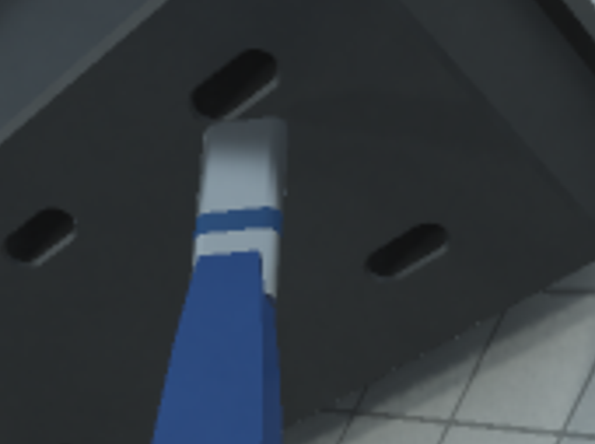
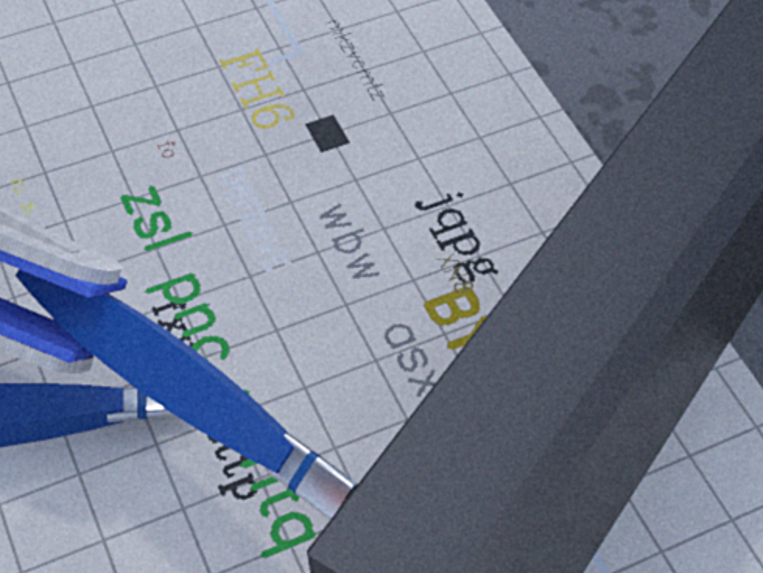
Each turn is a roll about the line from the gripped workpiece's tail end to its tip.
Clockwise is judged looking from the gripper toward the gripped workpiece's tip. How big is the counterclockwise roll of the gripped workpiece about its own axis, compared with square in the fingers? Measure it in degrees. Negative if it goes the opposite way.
16
